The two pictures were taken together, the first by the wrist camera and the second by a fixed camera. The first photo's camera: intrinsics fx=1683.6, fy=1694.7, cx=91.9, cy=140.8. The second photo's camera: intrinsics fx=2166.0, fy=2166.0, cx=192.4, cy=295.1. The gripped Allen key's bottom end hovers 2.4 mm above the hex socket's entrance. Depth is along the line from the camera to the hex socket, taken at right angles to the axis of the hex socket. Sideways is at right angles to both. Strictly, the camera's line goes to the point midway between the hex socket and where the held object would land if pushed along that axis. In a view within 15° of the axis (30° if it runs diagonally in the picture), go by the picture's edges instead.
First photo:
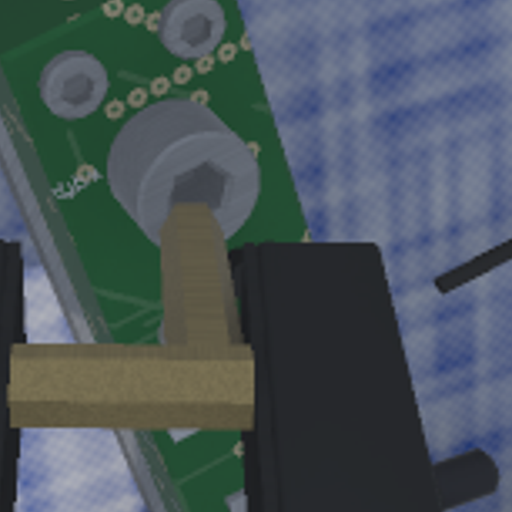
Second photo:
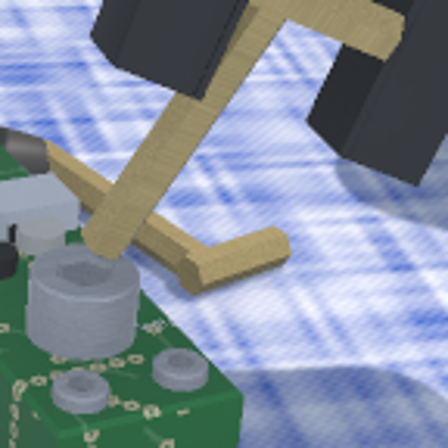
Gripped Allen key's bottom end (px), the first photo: (191, 229)
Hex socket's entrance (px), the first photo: (200, 195)
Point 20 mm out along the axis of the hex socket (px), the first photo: (297, 300)
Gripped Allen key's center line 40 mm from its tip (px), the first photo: (209, 387)
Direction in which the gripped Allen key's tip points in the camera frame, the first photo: [0.02, -0.23, 0.97]
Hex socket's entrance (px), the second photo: (85, 270)
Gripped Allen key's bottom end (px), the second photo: (101, 243)
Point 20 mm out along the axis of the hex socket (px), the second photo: (97, 114)
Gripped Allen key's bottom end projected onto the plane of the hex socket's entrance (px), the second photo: (100, 261)
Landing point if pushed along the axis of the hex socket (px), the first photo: (181, 217)
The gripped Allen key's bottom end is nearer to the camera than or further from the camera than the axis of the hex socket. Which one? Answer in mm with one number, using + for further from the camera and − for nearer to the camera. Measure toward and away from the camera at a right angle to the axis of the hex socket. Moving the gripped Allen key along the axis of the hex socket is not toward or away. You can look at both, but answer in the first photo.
+0.4
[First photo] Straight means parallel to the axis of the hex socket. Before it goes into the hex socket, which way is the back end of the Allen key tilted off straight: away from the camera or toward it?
The back end is tilted 24° toward the camera.
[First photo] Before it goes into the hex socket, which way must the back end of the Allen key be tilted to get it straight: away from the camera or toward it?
The back end must be tilted 24° away from the camera.
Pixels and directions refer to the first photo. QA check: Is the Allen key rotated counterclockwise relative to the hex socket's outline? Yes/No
No
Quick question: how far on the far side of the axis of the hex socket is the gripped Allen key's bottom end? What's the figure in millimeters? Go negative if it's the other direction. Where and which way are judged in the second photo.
+2.4
